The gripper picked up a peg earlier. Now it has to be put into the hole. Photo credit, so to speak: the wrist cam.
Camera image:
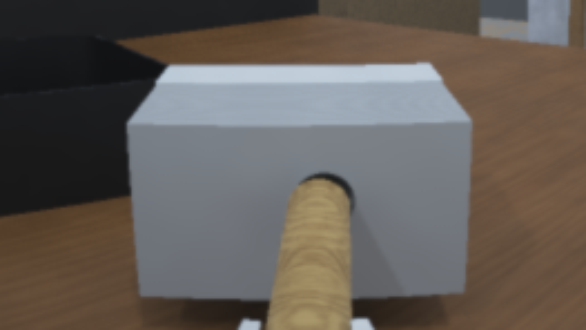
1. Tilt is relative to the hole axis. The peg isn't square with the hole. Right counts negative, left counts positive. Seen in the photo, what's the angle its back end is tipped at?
3°

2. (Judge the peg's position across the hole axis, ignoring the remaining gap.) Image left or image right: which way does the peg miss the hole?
Image left

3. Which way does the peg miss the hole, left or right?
left

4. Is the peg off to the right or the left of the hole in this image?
The left
